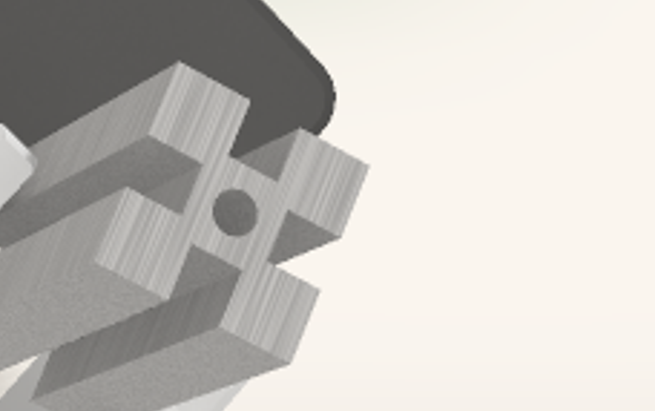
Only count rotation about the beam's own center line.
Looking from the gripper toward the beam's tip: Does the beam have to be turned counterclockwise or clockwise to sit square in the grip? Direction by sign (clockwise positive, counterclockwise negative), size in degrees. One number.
-18

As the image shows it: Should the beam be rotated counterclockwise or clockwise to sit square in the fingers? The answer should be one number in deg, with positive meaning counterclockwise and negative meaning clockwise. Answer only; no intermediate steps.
-18

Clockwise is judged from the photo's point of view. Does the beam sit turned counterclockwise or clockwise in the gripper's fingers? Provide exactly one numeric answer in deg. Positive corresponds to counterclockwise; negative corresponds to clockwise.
18
